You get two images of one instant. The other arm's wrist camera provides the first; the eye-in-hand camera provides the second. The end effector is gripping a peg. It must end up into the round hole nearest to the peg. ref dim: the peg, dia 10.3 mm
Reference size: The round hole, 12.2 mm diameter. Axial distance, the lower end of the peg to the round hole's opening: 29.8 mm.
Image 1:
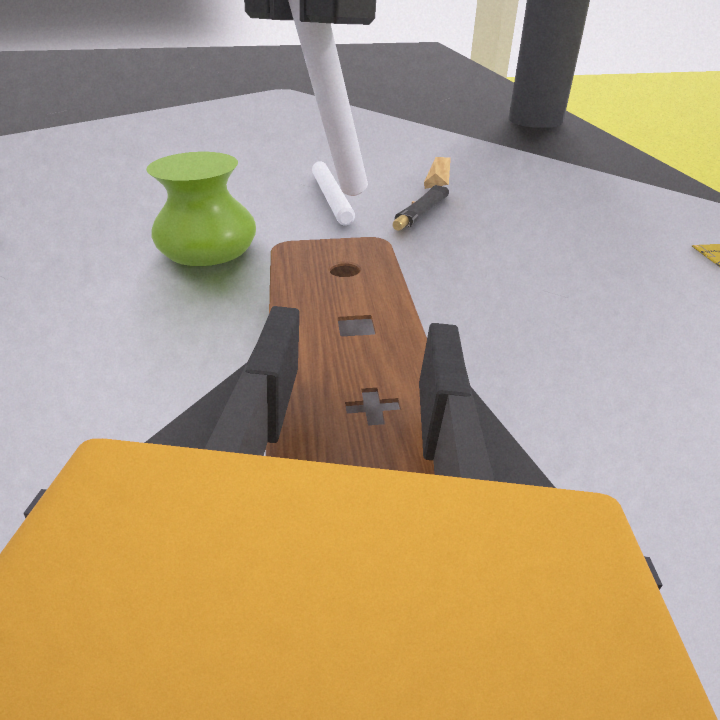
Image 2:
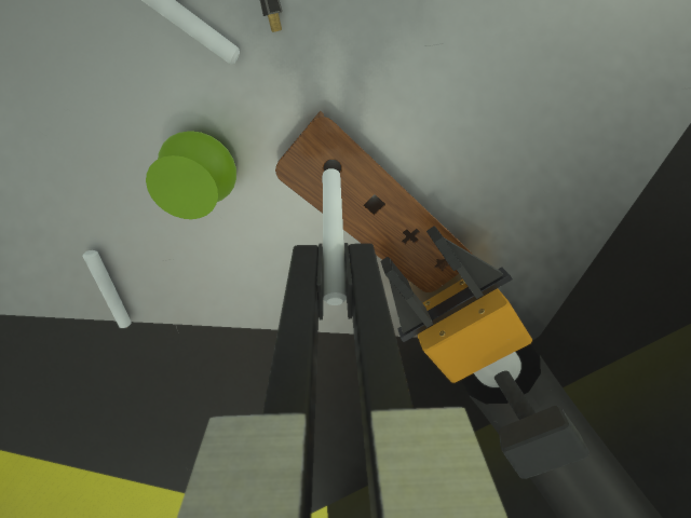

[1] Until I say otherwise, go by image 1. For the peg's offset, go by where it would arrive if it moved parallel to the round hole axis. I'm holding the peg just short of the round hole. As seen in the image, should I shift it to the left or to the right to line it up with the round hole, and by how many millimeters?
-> To the left, 4.4 mm

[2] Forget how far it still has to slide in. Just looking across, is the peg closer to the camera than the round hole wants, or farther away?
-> farther away

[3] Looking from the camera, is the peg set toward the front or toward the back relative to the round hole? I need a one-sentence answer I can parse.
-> It is set toward the back.

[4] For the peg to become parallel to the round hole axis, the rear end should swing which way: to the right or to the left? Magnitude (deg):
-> right, 13°

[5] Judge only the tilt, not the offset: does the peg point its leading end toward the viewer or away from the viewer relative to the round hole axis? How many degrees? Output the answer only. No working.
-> away, 14°

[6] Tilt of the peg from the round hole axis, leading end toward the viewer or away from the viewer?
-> away
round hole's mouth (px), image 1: [344, 269]
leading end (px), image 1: [355, 190]
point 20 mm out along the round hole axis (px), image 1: [344, 222]
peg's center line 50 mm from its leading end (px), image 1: [320, 53]
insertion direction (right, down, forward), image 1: [0.00, 0.79, 0.61]
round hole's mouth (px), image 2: [332, 168]
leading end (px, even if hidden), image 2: [331, 173]
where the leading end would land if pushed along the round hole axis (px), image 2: [330, 156]
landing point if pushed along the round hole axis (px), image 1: [355, 260]
